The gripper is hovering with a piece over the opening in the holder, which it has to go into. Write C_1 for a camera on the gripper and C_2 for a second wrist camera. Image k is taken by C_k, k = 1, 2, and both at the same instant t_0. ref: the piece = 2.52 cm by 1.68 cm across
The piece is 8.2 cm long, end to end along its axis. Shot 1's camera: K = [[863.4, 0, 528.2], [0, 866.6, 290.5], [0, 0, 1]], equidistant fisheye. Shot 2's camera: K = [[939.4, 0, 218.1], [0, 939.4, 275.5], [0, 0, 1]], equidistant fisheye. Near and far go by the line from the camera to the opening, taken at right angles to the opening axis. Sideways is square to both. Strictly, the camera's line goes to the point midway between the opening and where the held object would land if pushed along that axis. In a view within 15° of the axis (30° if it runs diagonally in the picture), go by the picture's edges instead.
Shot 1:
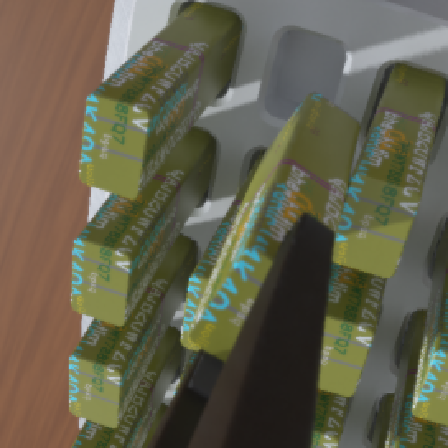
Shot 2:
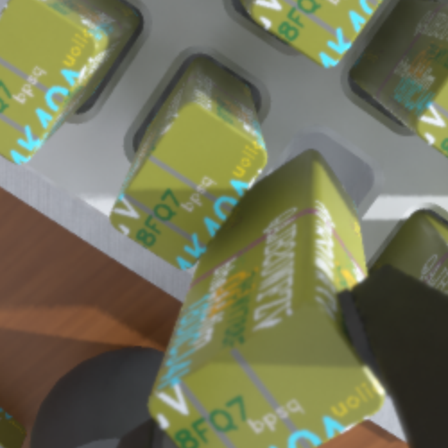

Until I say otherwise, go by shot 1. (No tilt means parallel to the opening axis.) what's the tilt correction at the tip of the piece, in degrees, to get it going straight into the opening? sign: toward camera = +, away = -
+5°

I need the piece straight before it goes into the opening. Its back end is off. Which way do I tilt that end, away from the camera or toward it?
Away from the camera.

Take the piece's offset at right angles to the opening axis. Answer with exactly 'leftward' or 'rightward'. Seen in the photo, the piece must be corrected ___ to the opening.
leftward

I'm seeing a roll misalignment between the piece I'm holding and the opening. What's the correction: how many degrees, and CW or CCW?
20° CCW

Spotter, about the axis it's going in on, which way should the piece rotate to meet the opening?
Counterclockwise

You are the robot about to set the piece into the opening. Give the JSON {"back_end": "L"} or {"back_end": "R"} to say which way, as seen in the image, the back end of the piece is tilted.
{"back_end": "R"}
